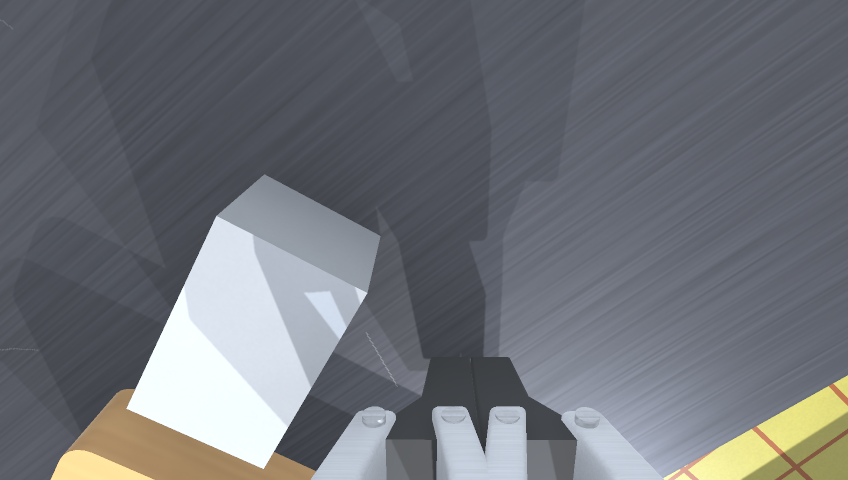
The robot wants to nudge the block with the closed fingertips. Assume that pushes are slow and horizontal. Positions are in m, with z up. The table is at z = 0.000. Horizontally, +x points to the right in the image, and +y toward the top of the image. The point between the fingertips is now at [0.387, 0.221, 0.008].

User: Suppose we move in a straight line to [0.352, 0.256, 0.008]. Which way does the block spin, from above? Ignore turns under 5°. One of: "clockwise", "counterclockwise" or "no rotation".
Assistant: counterclockwise

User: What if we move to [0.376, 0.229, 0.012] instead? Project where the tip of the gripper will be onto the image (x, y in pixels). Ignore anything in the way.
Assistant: [426, 374]
